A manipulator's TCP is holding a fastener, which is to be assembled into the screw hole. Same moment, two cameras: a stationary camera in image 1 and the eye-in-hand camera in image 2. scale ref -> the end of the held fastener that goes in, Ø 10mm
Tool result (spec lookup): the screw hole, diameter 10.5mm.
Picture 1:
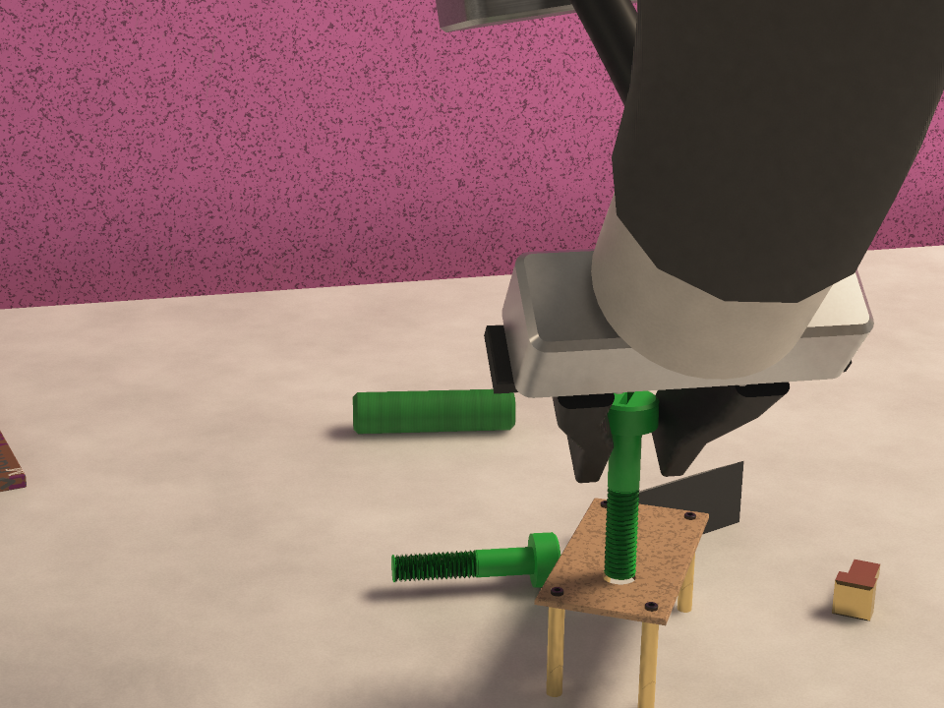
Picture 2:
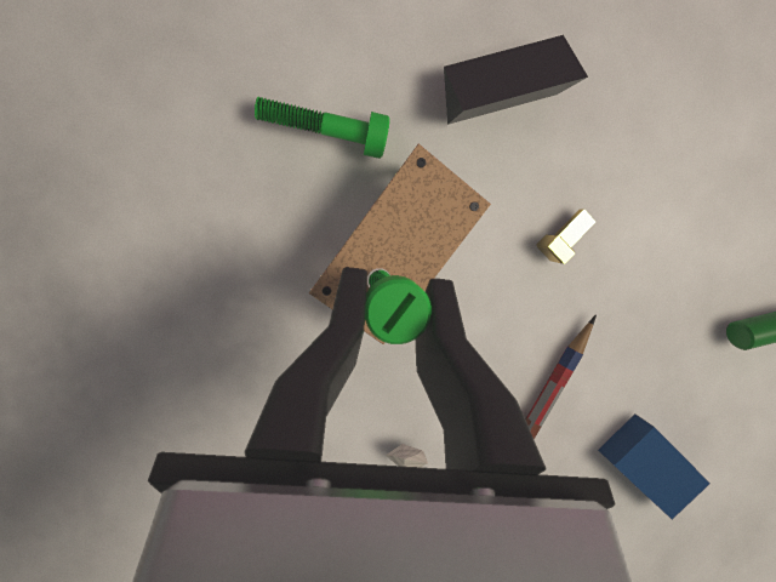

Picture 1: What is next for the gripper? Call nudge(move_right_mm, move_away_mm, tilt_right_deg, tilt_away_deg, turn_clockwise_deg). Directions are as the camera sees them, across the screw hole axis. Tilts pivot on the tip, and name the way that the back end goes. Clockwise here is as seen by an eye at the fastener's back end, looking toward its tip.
nudge(-0.2, 0.0, 0, -1, 0)
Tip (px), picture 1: (619, 573)
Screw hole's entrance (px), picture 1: (618, 576)
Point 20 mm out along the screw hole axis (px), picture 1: (621, 517)
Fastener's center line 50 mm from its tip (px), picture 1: (626, 422)
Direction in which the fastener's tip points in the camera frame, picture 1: [-0.01, 0.95, 0.32]
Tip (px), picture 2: (379, 281)
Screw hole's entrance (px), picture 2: (379, 280)
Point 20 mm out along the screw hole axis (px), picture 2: (383, 289)
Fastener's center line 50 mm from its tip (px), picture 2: (395, 306)
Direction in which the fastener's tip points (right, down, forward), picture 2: [-0.11, -0.18, 0.98]
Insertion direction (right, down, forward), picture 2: [-0.11, -0.19, 0.98]
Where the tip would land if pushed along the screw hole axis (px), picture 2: (379, 280)
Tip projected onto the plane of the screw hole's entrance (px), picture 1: (619, 576)
